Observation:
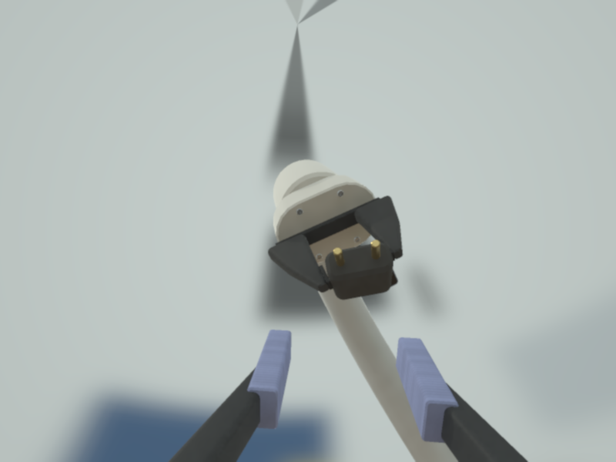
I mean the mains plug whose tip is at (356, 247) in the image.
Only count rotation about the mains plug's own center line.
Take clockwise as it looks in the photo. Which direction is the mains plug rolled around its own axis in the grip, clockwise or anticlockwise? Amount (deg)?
14 deg clockwise

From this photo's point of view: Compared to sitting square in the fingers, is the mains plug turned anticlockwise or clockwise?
Clockwise

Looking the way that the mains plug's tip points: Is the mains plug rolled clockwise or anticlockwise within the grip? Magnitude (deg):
14 deg anticlockwise
